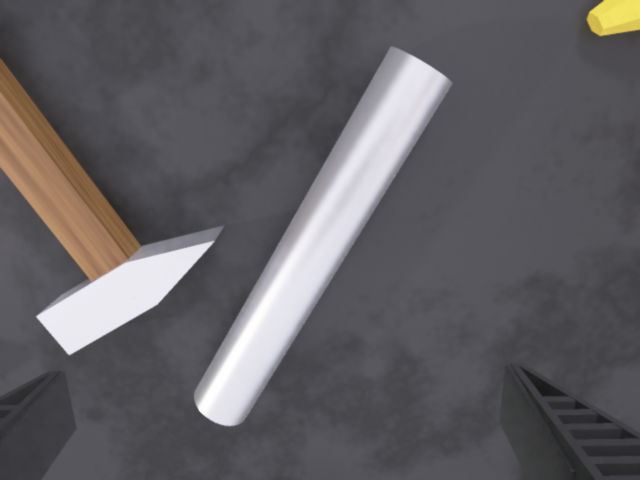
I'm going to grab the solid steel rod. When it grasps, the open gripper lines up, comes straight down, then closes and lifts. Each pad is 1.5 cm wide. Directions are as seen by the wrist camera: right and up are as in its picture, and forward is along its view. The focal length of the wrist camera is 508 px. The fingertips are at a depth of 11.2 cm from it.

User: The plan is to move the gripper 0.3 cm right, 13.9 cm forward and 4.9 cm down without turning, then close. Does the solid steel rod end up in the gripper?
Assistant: No
